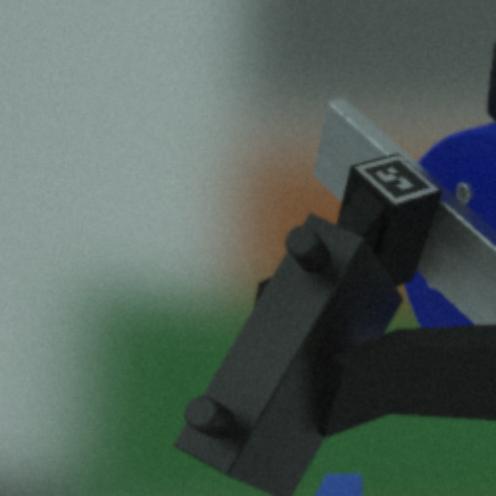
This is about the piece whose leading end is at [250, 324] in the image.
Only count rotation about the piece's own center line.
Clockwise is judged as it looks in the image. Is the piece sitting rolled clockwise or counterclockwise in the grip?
counterclockwise
